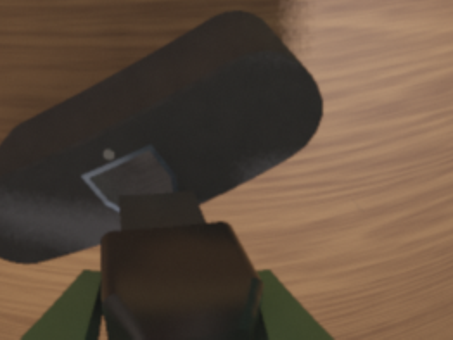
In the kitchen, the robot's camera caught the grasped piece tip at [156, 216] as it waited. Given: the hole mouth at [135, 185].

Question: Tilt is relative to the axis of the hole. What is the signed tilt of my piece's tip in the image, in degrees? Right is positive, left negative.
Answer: -9°
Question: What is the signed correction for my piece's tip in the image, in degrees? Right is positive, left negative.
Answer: 9°
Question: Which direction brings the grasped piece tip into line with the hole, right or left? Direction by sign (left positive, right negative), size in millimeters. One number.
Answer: 4
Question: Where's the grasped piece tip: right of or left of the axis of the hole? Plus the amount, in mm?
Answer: Right, 4 mm
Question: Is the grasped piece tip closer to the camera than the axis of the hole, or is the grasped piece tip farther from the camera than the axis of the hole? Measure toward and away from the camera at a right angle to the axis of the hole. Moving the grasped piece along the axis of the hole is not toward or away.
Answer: Farther
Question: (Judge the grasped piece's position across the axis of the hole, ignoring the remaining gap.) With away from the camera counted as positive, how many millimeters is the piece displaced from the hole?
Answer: 3 mm
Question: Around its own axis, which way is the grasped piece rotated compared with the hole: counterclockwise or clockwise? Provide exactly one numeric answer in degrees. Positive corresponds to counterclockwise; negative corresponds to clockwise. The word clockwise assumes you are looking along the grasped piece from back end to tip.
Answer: -32
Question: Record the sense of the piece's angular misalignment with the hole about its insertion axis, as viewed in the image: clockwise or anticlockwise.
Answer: clockwise
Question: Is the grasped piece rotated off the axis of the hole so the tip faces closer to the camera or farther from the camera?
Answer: Farther
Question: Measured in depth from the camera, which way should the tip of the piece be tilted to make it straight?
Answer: Toward the camera
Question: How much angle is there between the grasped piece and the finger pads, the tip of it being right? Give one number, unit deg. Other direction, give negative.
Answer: -10
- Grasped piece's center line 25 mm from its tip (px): [181, 313]
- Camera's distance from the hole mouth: 8.2 cm
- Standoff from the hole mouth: 5 mm
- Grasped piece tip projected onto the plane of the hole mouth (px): [157, 201]
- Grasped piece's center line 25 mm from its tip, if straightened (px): [149, 324]
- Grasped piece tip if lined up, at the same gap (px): [133, 201]
